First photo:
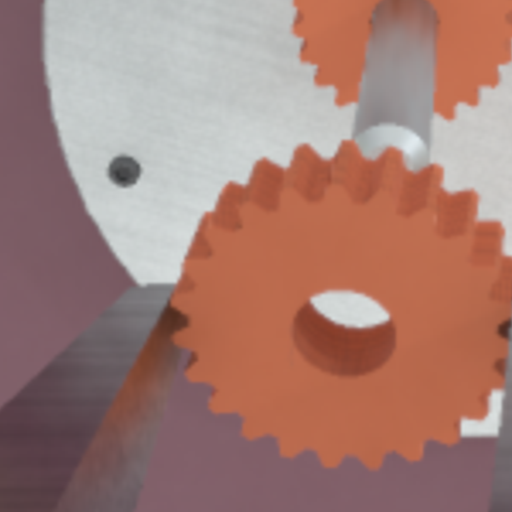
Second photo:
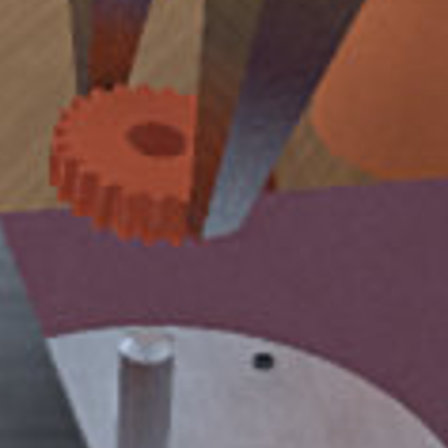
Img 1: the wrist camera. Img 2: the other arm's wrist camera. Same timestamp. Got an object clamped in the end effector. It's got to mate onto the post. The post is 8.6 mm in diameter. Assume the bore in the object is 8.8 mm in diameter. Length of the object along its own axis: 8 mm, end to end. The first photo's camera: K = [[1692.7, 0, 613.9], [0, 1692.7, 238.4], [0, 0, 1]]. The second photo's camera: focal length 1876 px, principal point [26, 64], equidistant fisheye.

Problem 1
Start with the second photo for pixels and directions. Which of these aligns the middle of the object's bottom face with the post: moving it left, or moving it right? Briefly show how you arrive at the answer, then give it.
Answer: Leading end at [149, 183], post at [147, 336]
Gap along the axis ≈ 29.9 mm
Pushed straight on, it lands at [142, 344]
Its miss has a component of 5.4 px left
Scale that way ≈ 6.54 px/mm
Offset = 5.4 / 6.54 = 0.8 mm
=> Right
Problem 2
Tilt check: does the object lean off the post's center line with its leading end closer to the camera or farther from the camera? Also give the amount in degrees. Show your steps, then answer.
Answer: If it were straight, the object would be seen about 55° from end-on
It's seen about 55° from end-on
Its tail end leans 55 - 55 = 0°
=> 0°
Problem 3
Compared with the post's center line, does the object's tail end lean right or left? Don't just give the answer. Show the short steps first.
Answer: Leading end at [149, 183]
10 mm back along its center line: [159, 125]
If it were straight, that would be at [151, 124]
The difference has a component of 8.5 px right
At about 7.12 px/mm, that's 8.5 / 7.12 = 1.2 mm
Its tail end leans asin(1.2 / 10) = 7° that way, so its leading end points left
=> Right
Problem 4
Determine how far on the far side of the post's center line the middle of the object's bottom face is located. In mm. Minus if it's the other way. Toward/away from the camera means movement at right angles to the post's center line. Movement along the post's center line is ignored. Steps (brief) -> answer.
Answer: The second photo: leading end at [149, 183], post at [147, 336]
The first photo: leading end at [355, 285], post at [388, 168]
Let g be the gap along the axis, d the offset away from the second photo's camera, and s the offset to the right in the second photo
s ≈ -0.8 mm
In the second photo it looks 21.9 mm out along the axis: 0.78 g + 0.63 d = 21.9
In the first photo it looks -1.6 mm across the axis (right is positive): 0.93 d - 0.37 s = -1.6
Solving: g = 29.7 mm, d = -2.0 mm
=> -2.0
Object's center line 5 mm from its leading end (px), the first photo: [348, 317]
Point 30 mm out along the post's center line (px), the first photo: [372, 303]
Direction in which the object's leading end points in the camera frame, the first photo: [0.00, -0.52, 0.85]
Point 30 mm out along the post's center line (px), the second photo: [155, 174]
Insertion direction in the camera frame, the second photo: [0.00, 0.86, 0.51]
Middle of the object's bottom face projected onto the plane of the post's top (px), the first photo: [374, 153]
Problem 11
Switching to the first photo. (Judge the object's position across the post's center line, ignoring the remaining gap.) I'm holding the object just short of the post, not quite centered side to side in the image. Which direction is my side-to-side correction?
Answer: Rightward.
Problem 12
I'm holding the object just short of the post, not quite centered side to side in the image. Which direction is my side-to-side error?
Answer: Leftward.
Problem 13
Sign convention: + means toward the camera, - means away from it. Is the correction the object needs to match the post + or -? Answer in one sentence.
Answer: The correction is -.
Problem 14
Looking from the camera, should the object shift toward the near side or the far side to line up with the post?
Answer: Far side
